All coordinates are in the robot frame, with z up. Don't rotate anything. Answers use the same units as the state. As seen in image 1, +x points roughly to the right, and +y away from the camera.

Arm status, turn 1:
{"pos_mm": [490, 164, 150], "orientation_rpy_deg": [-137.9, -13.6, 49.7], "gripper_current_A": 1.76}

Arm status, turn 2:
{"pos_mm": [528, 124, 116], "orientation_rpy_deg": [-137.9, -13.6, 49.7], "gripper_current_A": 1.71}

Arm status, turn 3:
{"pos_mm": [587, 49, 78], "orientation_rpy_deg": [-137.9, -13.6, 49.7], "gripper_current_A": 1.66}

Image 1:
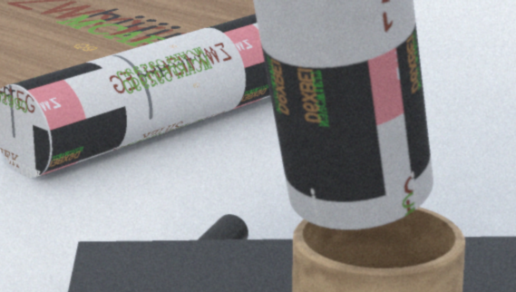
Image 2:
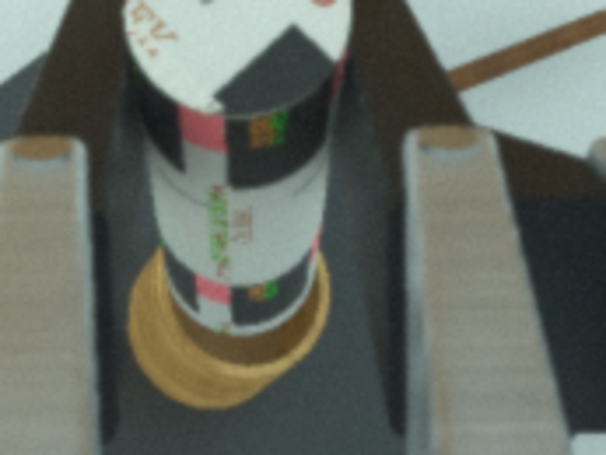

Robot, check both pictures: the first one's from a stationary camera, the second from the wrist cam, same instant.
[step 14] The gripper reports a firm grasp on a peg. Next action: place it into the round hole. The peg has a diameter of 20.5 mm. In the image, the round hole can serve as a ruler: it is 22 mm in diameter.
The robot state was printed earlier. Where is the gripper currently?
[587, 49, 78]

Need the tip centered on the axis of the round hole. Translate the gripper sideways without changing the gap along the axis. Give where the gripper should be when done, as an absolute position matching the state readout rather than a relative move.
[590, 50, 78]

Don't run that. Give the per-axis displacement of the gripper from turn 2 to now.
[59, -75, -38]
